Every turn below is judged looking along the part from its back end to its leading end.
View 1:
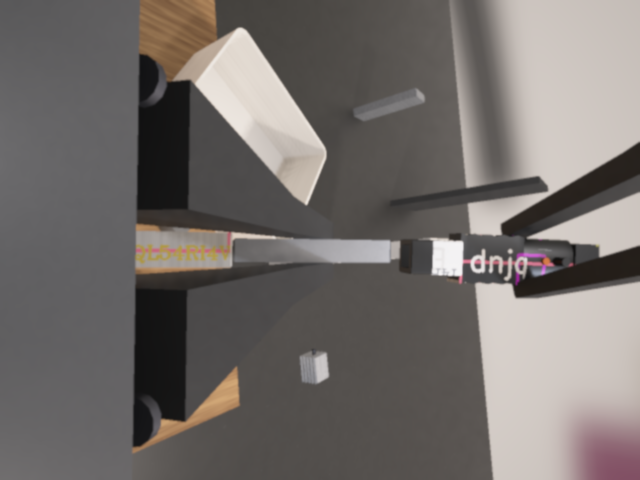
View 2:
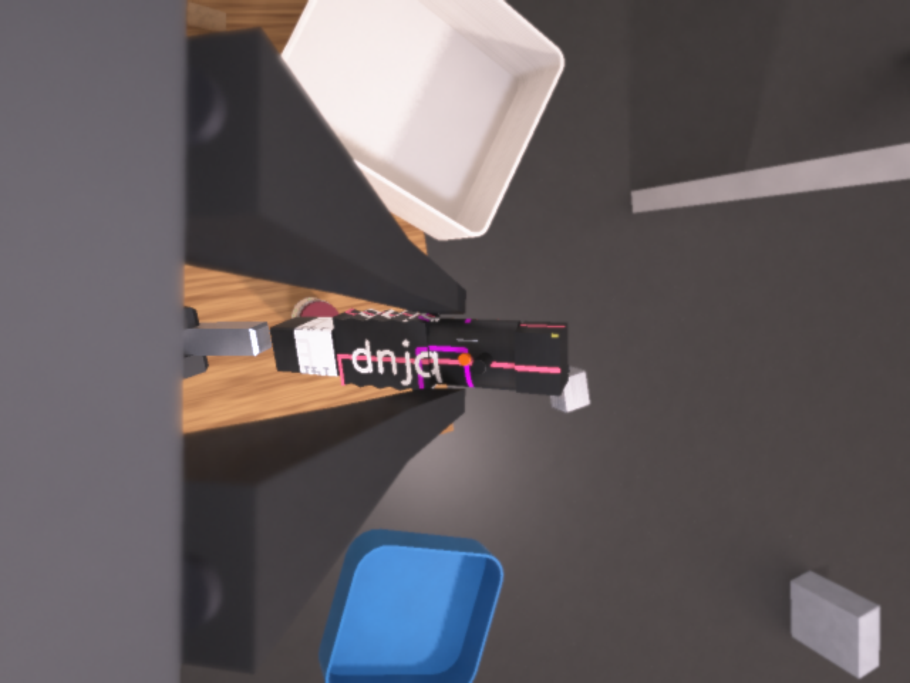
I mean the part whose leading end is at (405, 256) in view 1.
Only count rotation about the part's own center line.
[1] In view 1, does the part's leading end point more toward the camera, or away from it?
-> Toward
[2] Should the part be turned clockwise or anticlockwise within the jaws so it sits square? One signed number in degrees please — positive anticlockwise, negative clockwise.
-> -18
